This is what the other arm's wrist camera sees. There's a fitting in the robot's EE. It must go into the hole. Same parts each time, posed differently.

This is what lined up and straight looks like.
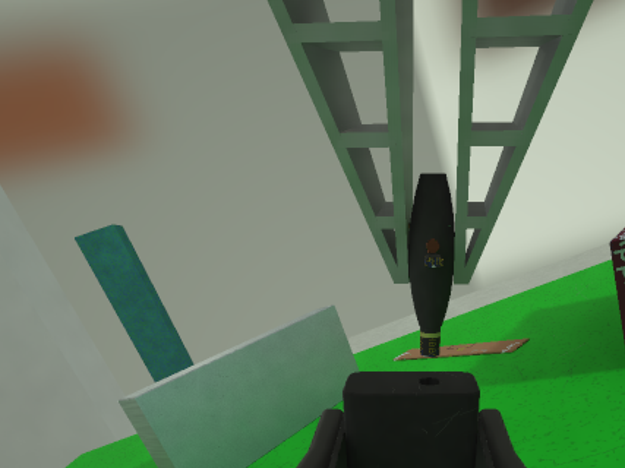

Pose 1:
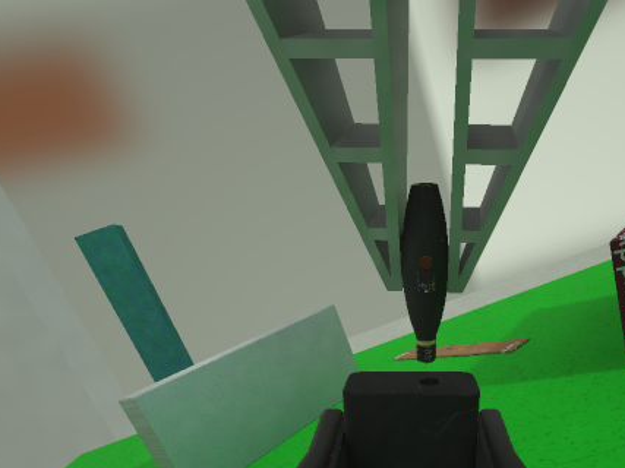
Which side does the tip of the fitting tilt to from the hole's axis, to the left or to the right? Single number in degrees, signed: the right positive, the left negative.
1
